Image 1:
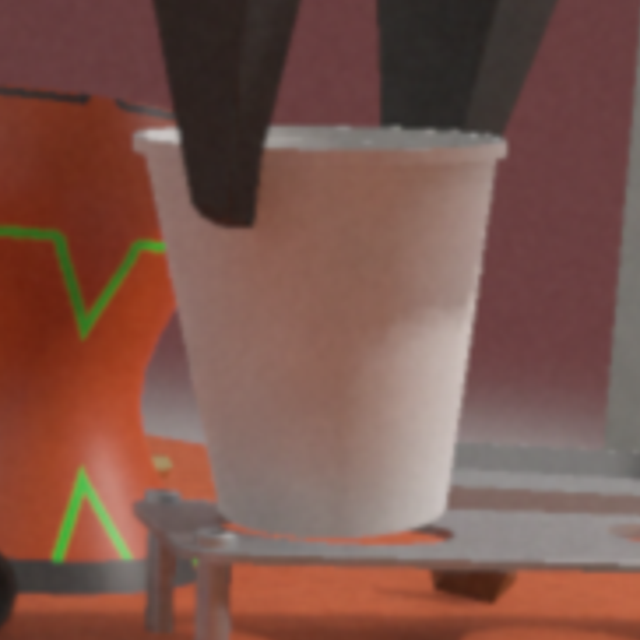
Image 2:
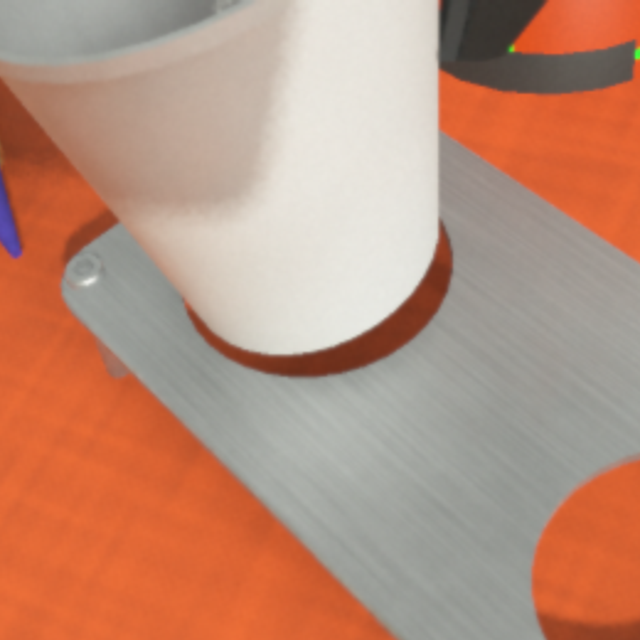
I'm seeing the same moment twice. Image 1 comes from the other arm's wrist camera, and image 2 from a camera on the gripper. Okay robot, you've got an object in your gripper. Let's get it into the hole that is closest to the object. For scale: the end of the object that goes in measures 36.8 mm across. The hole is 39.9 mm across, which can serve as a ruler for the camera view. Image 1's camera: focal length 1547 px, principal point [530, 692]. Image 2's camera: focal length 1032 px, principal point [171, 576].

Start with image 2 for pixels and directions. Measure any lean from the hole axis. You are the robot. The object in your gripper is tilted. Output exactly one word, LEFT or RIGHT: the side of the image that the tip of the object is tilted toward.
RIGHT

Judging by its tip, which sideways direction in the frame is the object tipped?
Right

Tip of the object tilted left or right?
Right
